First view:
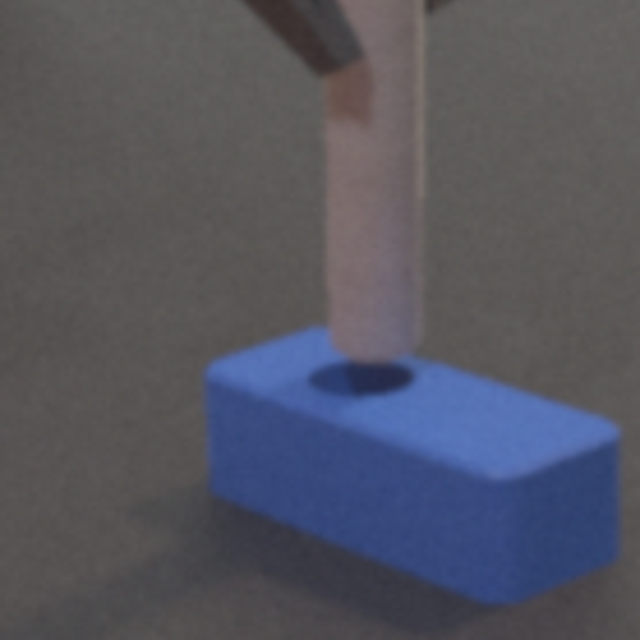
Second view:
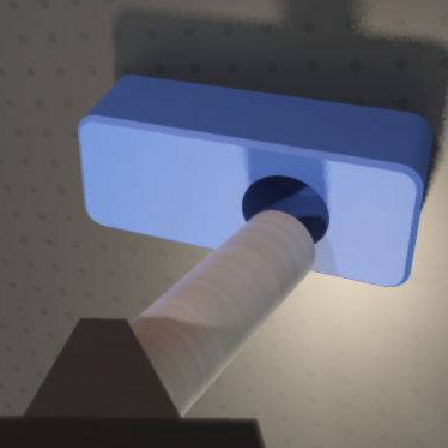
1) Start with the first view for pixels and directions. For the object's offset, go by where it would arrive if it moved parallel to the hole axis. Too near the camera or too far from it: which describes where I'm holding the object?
Too far from it.
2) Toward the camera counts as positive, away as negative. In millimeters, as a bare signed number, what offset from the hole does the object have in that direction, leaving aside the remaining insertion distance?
-3.1
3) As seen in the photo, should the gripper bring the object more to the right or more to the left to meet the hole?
It should bring it more to the left.
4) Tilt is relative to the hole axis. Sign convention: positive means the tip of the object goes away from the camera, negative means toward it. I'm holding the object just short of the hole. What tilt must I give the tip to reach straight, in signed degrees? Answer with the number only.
-14.1
